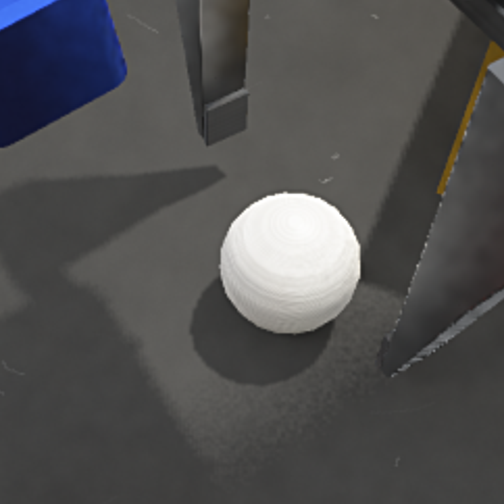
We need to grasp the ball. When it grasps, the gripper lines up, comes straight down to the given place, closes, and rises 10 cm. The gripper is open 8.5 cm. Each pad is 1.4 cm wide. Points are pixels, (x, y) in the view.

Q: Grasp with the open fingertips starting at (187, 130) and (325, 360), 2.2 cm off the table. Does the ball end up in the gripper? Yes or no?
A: Yes
